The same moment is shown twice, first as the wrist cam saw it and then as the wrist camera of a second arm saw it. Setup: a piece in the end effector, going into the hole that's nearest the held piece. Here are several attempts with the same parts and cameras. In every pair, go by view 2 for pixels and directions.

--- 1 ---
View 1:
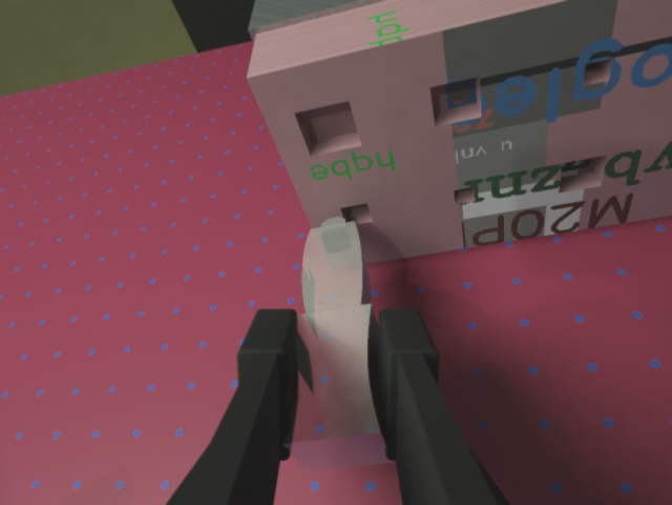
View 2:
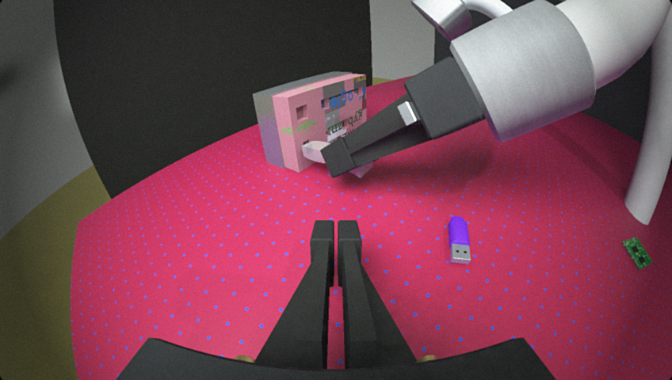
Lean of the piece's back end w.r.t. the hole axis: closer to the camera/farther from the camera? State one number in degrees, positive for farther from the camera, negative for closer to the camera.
0
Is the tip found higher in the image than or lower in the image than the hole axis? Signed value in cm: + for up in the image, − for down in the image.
-0.33
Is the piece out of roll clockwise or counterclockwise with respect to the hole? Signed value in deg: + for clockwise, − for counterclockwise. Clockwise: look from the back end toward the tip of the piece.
+1
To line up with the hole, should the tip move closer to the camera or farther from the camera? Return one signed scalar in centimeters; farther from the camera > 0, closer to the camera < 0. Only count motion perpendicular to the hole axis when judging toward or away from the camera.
+0.53
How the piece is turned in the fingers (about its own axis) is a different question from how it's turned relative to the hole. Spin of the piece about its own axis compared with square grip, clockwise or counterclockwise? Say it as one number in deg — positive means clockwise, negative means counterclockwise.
-14
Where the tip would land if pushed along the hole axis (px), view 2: (301, 147)

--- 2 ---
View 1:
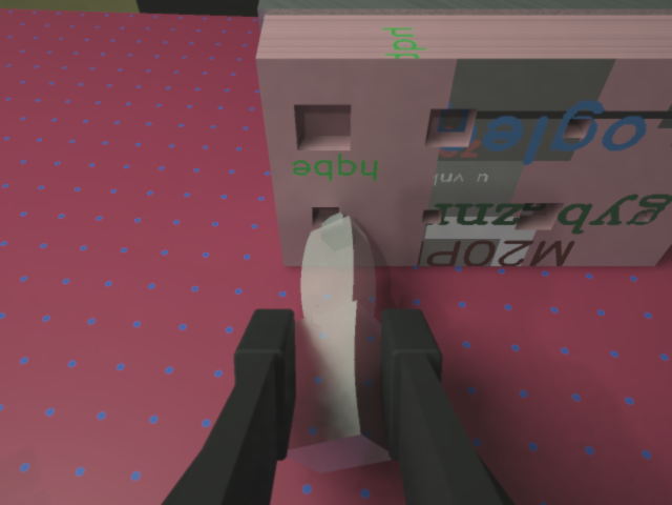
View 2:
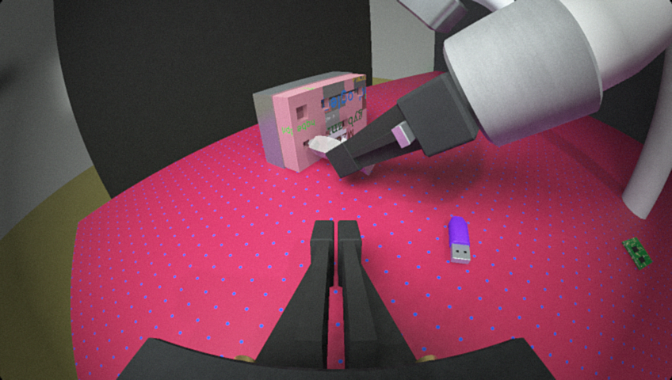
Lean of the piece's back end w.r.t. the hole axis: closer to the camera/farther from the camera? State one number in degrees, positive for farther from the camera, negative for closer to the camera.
0
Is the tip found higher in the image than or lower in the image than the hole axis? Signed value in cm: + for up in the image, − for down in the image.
+0.23
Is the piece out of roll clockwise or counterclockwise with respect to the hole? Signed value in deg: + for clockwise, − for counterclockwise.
-32
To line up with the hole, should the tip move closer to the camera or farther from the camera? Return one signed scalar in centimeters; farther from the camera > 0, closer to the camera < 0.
-0.31
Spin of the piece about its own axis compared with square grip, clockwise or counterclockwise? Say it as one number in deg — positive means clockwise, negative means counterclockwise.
-32
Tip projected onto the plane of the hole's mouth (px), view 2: (309, 142)

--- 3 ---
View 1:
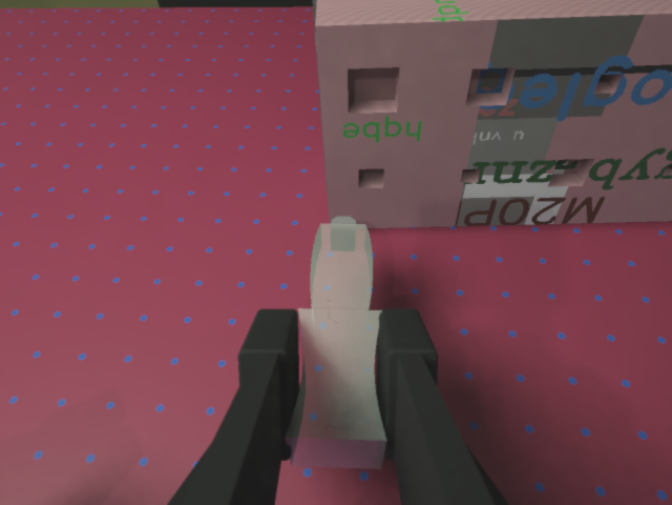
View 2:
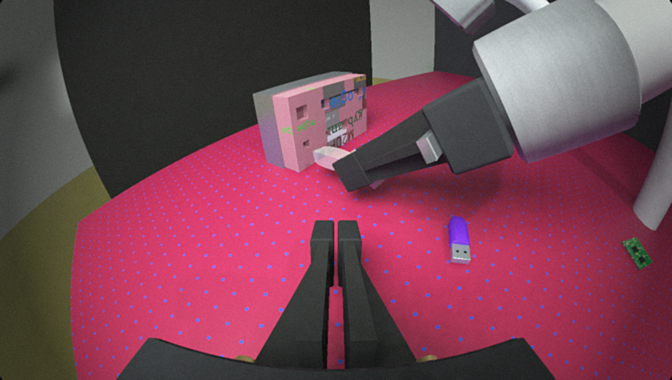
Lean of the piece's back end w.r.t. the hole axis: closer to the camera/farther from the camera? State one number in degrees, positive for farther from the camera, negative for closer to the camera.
-2
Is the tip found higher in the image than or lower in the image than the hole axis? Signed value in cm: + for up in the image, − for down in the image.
-0.49
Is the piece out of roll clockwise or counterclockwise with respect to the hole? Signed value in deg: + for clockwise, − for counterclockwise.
+2
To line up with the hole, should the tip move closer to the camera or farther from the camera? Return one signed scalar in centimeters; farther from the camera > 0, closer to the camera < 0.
+0.75
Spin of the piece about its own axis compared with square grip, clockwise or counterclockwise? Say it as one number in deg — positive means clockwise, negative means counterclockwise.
0
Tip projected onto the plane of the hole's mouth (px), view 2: (299, 148)

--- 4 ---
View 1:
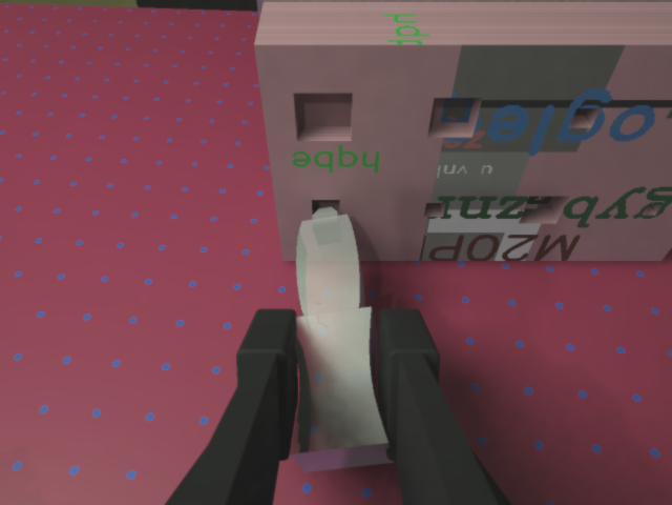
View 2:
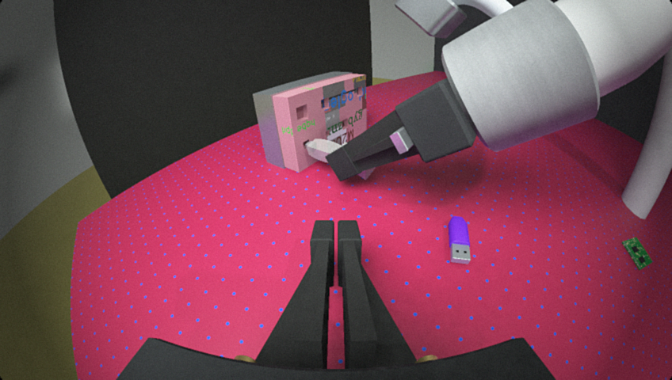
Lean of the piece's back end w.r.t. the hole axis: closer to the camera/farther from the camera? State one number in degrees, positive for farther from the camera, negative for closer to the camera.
+6
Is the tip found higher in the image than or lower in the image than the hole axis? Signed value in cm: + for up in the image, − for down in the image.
-0.02
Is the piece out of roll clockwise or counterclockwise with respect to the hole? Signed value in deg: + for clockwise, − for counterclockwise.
-9
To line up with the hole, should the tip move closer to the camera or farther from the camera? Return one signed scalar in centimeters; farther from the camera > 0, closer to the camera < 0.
-0.02
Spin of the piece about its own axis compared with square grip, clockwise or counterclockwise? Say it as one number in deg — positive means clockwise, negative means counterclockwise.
-9
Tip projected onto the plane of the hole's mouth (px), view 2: (306, 144)
